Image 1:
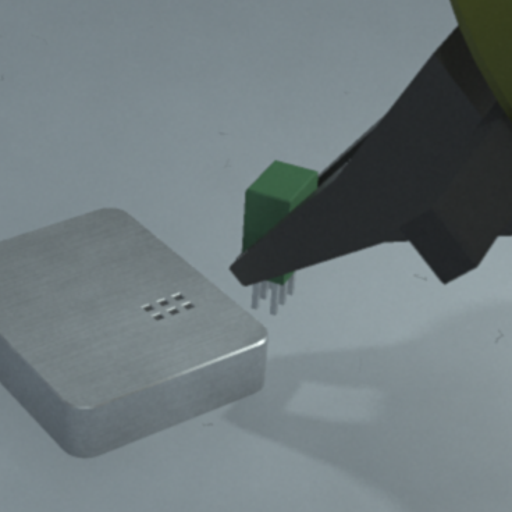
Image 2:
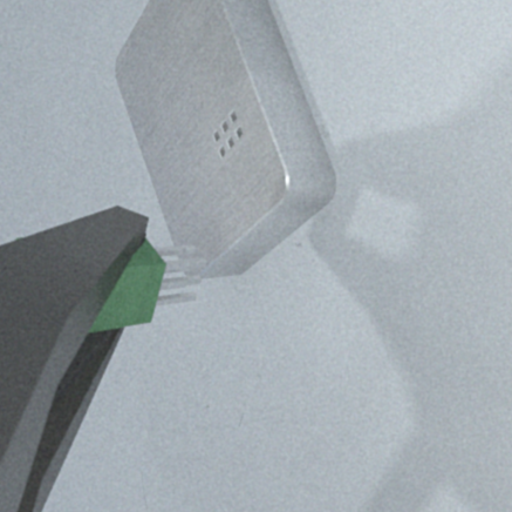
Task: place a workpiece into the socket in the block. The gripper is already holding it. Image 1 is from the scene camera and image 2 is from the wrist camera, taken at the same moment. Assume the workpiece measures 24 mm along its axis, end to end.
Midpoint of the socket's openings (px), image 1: x=168, y=306
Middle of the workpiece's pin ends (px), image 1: x=272, y=300
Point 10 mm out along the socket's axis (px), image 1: x=169, y=263
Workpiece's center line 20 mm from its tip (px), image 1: x=280, y=201
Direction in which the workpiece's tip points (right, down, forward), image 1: [0.00, 0.80, 0.60]
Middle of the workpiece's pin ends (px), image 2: x=194, y=272
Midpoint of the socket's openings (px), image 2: x=227, y=134
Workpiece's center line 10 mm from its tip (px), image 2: x=131, y=279
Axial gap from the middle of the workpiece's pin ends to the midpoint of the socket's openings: 17.5 mm
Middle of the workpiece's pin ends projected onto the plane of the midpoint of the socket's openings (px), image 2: x=282, y=263
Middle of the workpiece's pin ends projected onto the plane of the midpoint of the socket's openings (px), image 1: x=266, y=380
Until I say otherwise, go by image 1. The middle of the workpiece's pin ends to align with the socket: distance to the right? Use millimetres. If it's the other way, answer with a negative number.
-19.0
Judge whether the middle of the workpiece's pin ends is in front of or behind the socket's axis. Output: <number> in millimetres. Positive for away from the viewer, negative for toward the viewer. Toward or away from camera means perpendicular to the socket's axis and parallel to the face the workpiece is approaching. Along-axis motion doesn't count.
-21.7
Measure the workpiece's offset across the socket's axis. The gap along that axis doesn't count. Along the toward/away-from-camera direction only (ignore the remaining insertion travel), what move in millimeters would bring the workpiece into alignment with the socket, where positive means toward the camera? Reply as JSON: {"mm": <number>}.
{"mm": -21.7}
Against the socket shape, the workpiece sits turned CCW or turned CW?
CCW
